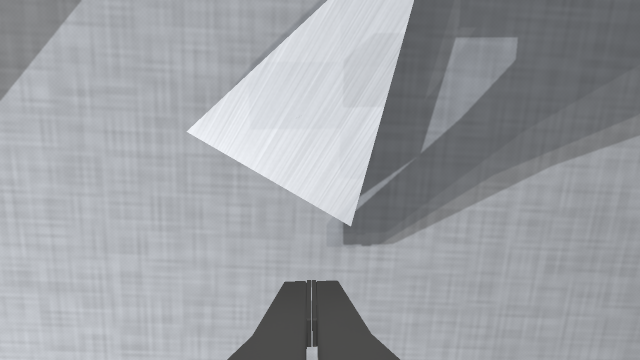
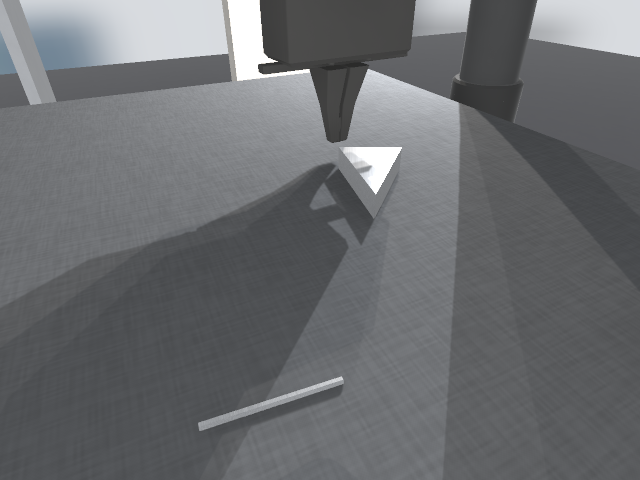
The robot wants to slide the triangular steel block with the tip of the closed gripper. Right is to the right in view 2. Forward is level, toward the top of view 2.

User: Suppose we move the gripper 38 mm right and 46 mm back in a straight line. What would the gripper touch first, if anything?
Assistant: The triangular steel block
